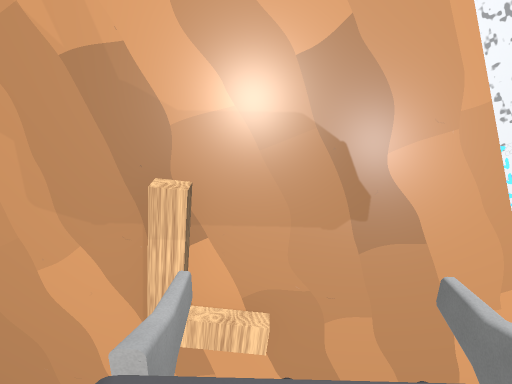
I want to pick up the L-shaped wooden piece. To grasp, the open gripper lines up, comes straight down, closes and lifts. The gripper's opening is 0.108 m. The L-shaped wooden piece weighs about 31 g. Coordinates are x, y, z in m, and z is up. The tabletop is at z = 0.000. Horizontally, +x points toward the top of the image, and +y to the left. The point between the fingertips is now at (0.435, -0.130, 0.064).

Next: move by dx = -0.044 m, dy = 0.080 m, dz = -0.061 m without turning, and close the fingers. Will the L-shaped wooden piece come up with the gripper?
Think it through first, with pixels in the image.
Open fingertips: (89, 285) and (257, 289)
Their height above the table: 0.003 m
Way in: clear.
The fingers overlap it by 0.012 m from their tips.
Width at the pads: 0.022 m
Once gripped, the pads press on it head-on.
Weight: about 31 g
Center of mass: (188, 289), 0.013 m horizontally from the middle of where it's gripped
The pads can hold that.
Answer: Yes.
